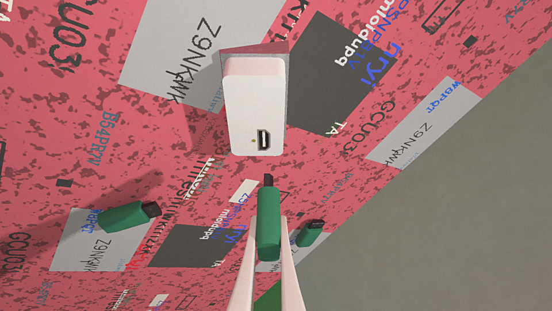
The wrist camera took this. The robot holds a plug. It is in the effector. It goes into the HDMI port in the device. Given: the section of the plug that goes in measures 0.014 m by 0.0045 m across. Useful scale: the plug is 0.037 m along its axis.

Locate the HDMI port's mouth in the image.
[263, 140]
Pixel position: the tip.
[268, 182]
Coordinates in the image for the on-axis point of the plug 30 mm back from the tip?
[268, 237]
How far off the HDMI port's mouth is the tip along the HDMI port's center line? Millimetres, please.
27.8 mm
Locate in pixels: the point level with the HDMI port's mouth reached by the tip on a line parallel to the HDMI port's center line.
[269, 141]
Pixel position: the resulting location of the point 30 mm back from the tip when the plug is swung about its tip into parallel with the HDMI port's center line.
[268, 237]
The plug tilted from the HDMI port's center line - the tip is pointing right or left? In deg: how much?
left, 1°
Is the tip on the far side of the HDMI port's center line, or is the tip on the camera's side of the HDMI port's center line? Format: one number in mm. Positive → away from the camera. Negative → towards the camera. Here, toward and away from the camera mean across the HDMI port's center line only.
0.9
